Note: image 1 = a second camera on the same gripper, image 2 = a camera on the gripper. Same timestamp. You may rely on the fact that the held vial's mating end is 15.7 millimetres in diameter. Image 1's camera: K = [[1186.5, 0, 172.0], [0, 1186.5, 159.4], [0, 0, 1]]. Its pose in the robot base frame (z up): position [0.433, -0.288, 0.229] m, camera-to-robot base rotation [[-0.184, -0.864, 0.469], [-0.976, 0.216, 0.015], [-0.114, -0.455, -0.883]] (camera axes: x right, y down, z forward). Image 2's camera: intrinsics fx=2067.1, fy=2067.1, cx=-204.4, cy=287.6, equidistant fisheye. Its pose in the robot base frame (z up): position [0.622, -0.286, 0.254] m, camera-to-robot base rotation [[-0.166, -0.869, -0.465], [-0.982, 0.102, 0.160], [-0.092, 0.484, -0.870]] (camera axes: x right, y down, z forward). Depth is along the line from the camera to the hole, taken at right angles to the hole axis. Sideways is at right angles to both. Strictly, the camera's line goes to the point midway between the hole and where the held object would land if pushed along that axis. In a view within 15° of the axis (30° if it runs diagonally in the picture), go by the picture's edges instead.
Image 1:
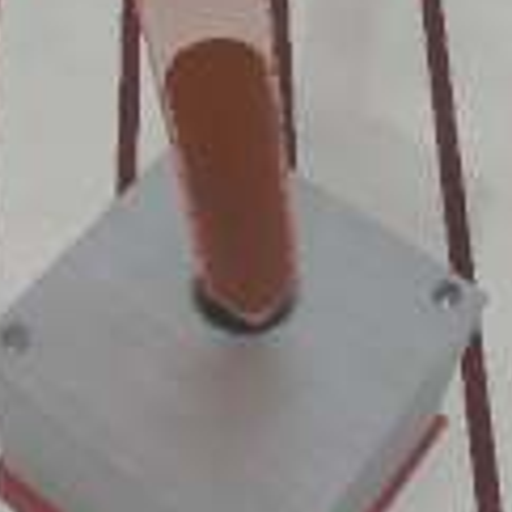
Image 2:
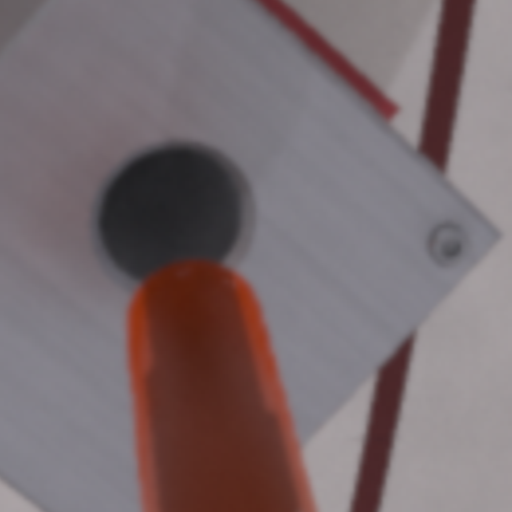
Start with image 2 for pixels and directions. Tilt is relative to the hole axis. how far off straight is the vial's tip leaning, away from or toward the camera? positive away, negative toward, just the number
+5.7°
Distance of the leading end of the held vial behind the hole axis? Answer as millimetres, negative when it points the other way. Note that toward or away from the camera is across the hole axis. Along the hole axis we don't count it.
6.8
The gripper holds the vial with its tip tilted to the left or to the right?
The tip is tilted to the right.
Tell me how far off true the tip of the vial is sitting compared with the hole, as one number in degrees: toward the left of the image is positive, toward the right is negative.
-6.1°
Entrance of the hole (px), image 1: (244, 285)
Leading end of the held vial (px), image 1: (256, 313)
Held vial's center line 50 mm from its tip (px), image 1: (225, 131)
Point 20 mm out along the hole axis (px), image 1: (251, 223)
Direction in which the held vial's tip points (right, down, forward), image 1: [0.14, 0.60, 0.79]
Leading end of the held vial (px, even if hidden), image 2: (186, 285)
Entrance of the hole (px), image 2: (173, 222)
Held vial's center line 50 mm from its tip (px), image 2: (218, 455)
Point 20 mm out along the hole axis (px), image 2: (209, 281)
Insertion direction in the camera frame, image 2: [-0.03, -0.36, 0.93]
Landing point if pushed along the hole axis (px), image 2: (182, 277)
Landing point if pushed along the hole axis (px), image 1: (256, 320)
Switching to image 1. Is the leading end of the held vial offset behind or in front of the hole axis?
In front
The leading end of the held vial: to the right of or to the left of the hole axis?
Right
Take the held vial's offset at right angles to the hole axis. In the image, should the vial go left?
Yes
